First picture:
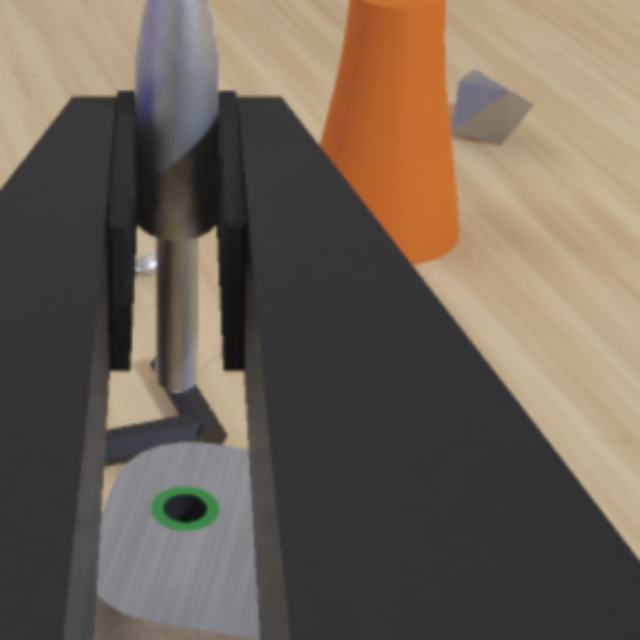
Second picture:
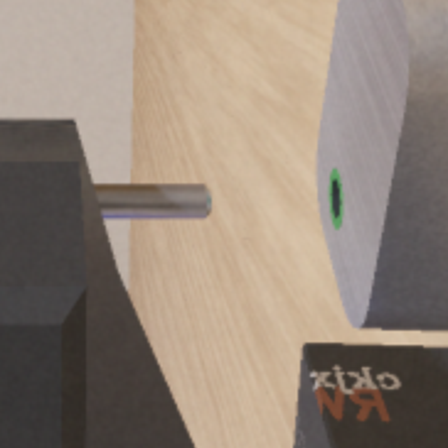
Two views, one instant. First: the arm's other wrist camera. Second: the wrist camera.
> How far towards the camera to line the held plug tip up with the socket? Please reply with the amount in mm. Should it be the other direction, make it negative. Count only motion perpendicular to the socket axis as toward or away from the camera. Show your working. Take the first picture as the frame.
The first picture: tip at (176, 383), socket at (185, 508)
The second picture: tip at (209, 201), socket at (336, 198)
Let g be the gap along the axis, d the offset away from the first picture's camera, and s the offset to the right in the first picture
s ≈ -1.1 mm
In the first picture it looks 11.5 mm out along the axis: 0.78 g + 0.62 d = 11.5
In the second picture it looks 14.1 mm out along the axis: 0.97 g + 0.19 d - 0.11 s = 14.1
Solving: g = 14.3 mm, d = 0.6 mm
So: +0.6
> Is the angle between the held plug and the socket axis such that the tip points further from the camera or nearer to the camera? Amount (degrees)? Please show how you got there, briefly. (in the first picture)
If it were straight, the held plug would be seen about 56° from end-on
It's seen about 54° from end-on
Its rear end leans 56 - 54 = 2° nearer to the camera, so its tip points further from the camera
So: further, 2 degrees
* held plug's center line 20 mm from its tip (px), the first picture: (176, 200)
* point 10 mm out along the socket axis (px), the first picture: (187, 424)
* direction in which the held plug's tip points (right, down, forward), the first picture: [0.00, 0.91, 0.41]
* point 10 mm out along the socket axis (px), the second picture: (248, 196)
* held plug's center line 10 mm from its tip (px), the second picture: (122, 201)
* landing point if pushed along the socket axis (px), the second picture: (334, 204)
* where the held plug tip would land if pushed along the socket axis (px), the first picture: (174, 504)
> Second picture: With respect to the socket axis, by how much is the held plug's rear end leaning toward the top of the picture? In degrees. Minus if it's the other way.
-2
